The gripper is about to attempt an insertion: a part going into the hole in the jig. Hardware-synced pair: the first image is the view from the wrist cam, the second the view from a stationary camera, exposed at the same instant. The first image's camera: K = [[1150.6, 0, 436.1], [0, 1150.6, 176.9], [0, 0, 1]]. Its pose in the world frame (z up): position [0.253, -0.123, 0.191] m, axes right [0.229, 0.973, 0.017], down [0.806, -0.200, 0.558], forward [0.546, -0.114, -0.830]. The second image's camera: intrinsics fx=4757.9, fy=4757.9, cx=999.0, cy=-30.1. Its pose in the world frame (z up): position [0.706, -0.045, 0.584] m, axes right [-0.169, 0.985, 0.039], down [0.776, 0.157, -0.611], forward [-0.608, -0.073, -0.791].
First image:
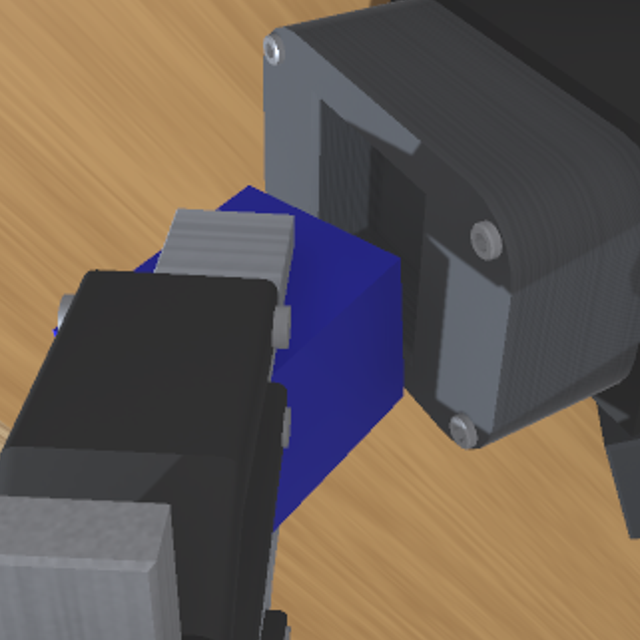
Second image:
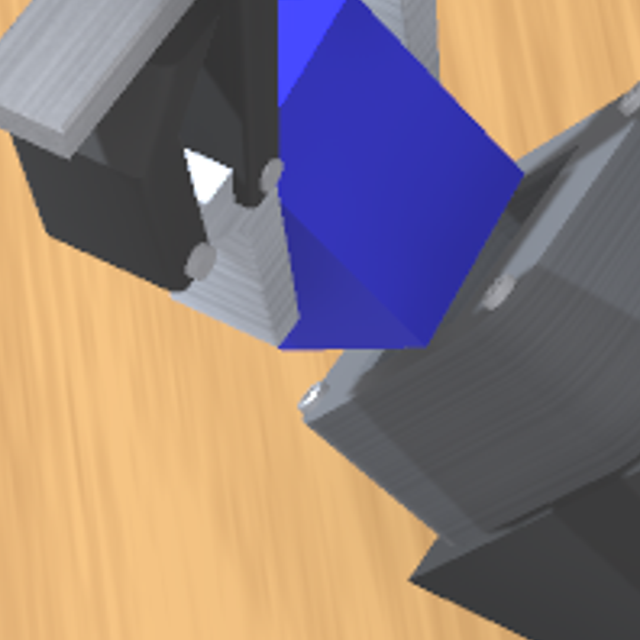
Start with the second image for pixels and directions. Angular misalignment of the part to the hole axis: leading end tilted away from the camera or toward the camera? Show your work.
If it were straight, the part would be seen about 80° from end-on
It's seen about 59° from end-on
Its rear end leans 80 - 59 = 21° toward the camera, so its leading end points away from the camera
Answer: away
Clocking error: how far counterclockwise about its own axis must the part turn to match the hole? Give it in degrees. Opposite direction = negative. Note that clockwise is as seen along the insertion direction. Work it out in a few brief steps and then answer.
Across its leading end, its midline runs from [352, 349] to [451, 177]
Matched to the hole, that would run from [352, 349] to [451, 177]
So it's rolled about 0°
Answer: 0
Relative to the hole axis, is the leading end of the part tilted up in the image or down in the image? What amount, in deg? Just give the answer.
down, 4 deg
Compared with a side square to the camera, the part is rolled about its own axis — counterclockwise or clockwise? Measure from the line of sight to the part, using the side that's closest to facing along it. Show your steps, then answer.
Across its leading end, its midline runs from [352, 349] to [451, 177]
Square to the camera, that would run from [324, 338] to [481, 186]
So it's rolled about 29° counterclockwise
Answer: counterclockwise
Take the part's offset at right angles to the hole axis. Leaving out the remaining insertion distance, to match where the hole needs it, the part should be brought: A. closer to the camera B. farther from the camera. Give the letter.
B
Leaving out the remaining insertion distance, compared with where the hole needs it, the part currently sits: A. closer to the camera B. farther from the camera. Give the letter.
A
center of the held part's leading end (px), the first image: [327, 291]
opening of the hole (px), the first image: [361, 227]
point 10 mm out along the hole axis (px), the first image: [305, 246]
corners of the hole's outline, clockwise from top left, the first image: [315, 98], [421, 196], [409, 358], [312, 252]
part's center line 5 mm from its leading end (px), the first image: [306, 310]
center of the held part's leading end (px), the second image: [402, 262]
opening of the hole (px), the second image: [466, 261]
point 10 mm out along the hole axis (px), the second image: [411, 214]
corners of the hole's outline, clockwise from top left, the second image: [475, 209], [574, 149], [455, 317], [359, 372]
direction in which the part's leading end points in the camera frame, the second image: [0.54, 0.65, 0.54]
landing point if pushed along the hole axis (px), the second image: [445, 298]
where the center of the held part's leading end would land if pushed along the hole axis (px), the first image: [369, 276]
